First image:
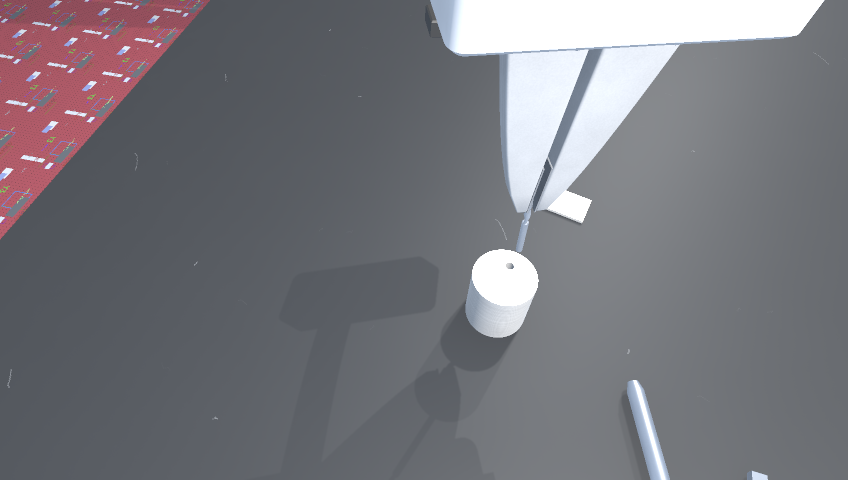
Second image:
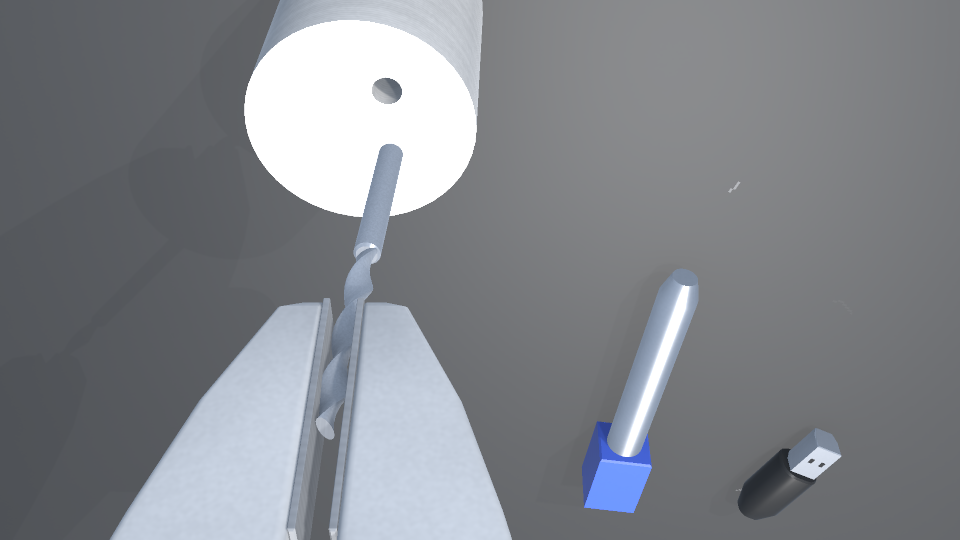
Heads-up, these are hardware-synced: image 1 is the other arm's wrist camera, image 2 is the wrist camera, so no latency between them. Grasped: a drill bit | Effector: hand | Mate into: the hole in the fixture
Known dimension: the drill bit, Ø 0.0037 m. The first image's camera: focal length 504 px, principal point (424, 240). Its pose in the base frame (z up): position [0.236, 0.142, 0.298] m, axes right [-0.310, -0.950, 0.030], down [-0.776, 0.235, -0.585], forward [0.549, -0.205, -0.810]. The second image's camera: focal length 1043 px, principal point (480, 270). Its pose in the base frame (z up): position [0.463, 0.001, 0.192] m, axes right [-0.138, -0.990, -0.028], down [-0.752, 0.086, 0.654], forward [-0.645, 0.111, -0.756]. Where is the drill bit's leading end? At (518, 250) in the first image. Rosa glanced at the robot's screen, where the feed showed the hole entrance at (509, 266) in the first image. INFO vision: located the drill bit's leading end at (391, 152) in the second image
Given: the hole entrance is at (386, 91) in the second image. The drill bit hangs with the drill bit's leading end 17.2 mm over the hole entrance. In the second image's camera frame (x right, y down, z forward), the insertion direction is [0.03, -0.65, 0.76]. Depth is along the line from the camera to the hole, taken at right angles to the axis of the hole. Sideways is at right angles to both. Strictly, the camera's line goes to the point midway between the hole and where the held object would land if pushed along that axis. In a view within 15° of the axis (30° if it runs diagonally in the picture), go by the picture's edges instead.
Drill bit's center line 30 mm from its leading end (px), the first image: (526, 216)
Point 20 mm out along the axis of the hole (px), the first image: (515, 247)
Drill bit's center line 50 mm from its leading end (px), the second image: (336, 383)
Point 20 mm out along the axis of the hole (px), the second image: (374, 160)
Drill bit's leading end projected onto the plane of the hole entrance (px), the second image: (400, 93)
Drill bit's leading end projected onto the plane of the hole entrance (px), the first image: (513, 266)
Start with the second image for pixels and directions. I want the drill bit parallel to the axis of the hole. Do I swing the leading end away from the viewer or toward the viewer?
Toward
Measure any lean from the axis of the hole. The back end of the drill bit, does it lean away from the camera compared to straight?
No
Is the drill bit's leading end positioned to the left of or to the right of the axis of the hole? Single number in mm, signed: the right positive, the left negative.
2.3
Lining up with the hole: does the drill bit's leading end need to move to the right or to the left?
Left
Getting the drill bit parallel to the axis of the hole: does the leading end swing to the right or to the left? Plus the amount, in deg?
Left, 2°
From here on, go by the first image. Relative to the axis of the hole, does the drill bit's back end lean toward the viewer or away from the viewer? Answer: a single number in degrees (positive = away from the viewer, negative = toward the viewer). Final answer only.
1
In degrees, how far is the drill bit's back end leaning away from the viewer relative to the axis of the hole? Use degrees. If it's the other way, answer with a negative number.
1
